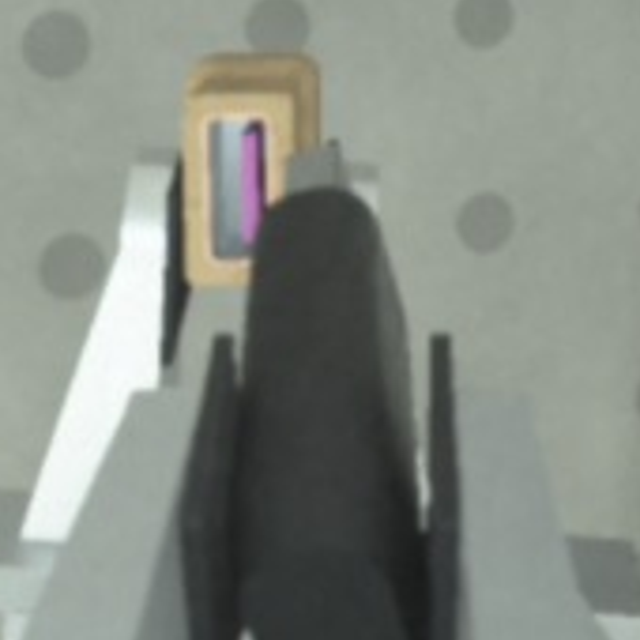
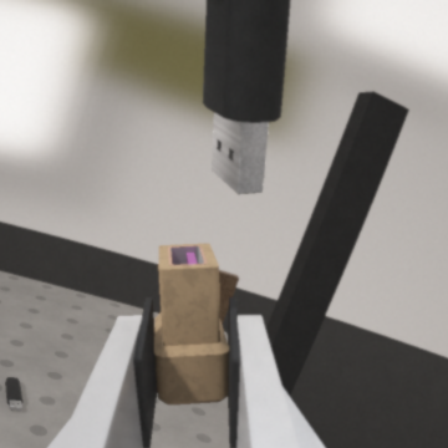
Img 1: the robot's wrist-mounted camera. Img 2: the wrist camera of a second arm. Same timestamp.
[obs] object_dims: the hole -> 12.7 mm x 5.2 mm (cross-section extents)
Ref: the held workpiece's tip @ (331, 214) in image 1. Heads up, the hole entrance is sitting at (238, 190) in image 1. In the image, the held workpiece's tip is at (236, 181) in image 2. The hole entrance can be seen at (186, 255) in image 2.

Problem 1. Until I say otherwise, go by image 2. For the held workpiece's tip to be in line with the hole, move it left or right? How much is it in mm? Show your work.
Tip at (236, 181), hole at (186, 255)
Gap along the axis ≈ 12.3 mm
Pushed straight in, it lands at (236, 252)
Its miss has a component of 50.0 px right
Scale that way ≈ 5.88 px/mm
Offset = 50.0 / 5.88 = 8.5 mm
Final answer: Left, 8.5 mm

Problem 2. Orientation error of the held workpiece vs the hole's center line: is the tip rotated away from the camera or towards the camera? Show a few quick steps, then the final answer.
If it were straight, the held workpiece would be seen about 84° from end-on
It's seen about 70° from end-on
Its back end leans 84 - 70 = 14° towards the camera, so its tip points away from the camera
Final answer: Away

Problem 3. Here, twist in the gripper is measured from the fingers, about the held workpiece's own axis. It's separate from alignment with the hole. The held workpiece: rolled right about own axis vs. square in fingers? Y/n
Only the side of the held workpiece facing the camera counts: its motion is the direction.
Yes

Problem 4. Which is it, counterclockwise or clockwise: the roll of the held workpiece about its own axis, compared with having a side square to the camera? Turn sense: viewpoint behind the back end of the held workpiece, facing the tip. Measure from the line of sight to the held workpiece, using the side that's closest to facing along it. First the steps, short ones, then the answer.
Across its tip, its midline runs from (223, 182) to (248, 180)
Square to the camera, that would run from (222, 180) to (249, 182)
So it's rolled about 23° counterclockwise
Final answer: Counterclockwise

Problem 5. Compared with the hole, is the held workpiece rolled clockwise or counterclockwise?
Counterclockwise

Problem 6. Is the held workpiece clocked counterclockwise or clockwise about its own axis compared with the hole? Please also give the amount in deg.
Counterclockwise, 15°

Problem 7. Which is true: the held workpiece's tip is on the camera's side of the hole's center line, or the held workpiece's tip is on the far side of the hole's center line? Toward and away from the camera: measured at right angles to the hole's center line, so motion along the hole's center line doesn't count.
Far side

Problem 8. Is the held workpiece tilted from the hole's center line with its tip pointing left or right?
Left

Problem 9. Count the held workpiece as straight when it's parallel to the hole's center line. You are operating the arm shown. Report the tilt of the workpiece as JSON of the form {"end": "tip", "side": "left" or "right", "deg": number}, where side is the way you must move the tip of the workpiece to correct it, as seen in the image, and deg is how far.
{"end": "tip", "side": "right", "deg": 3}
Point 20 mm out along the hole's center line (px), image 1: (214, 236)
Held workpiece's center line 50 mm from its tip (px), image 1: (332, 606)
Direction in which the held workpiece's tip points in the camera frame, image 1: [-0.04, -0.62, 0.78]
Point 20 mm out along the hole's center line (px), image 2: (182, 137)
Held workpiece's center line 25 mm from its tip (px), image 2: (245, 31)
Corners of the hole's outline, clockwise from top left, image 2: (170, 247), (198, 246), (204, 263), (172, 265)
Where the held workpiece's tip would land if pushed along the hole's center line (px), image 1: (336, 187)

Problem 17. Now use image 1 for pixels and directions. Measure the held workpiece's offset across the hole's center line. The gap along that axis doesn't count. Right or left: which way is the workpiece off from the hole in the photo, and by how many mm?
Right, 8.6 mm
